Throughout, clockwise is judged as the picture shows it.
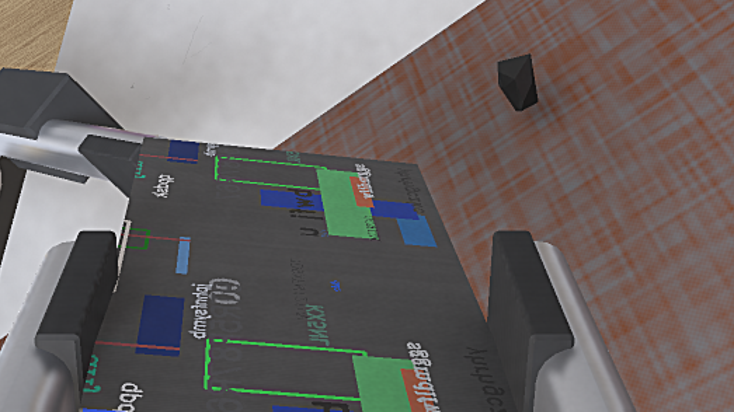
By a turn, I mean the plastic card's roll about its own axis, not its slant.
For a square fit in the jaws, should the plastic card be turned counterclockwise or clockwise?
counterclockwise
